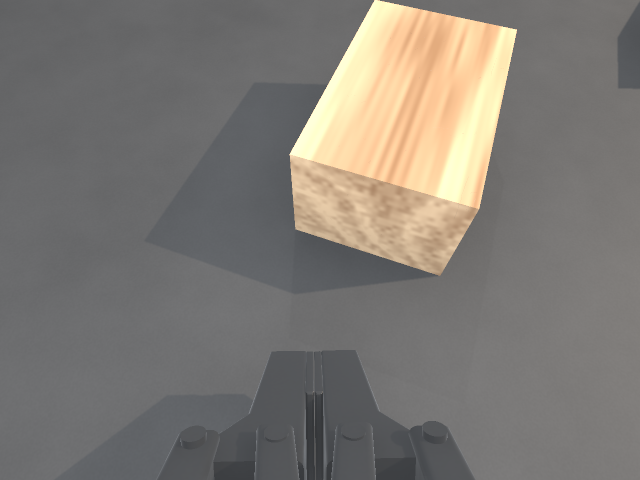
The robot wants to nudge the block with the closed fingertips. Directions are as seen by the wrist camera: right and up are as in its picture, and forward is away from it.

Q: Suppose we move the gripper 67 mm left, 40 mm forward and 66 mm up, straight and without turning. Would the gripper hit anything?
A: No

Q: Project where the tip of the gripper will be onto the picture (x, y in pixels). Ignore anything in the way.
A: [139, 177]

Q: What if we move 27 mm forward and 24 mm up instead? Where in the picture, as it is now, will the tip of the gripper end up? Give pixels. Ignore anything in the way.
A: [315, 291]

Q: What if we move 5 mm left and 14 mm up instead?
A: [296, 340]

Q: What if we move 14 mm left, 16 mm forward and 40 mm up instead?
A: [270, 247]
